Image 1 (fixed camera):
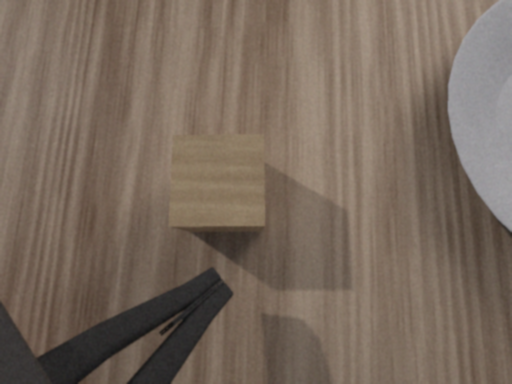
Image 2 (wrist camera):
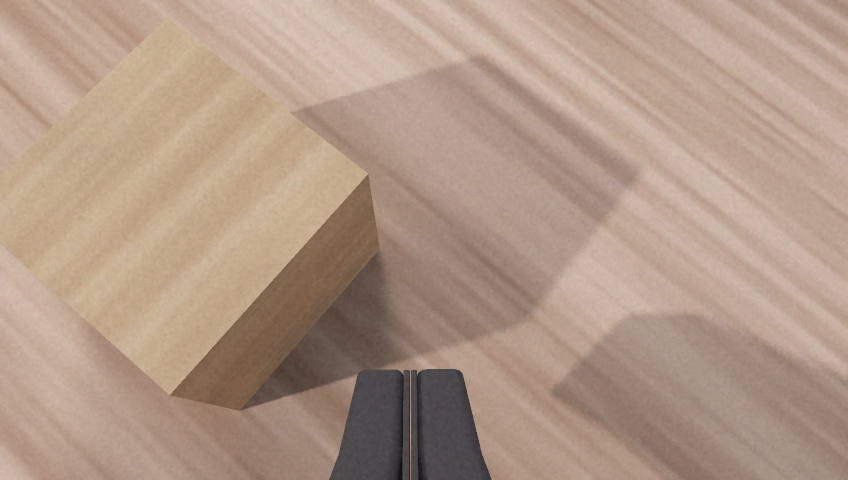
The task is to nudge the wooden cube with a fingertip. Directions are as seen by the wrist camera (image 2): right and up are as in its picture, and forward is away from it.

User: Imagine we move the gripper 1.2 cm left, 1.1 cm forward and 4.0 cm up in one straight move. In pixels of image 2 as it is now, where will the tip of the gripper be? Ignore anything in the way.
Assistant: (352, 203)

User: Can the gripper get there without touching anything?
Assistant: No

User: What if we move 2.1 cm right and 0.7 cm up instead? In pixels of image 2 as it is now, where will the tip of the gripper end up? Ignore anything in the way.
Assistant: (519, 372)
